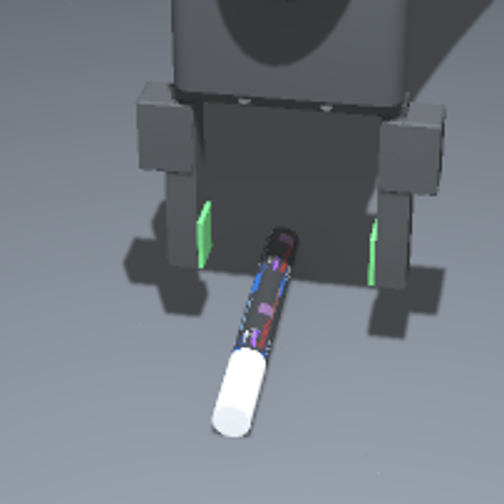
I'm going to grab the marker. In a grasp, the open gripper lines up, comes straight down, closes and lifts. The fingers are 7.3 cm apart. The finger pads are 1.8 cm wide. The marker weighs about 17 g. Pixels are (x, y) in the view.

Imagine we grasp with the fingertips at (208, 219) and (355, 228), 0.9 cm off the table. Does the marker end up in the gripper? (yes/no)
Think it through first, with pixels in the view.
Way in: clear.
Between the pads: nothing. They close 0.5 cm to the side of it.
Answer: no
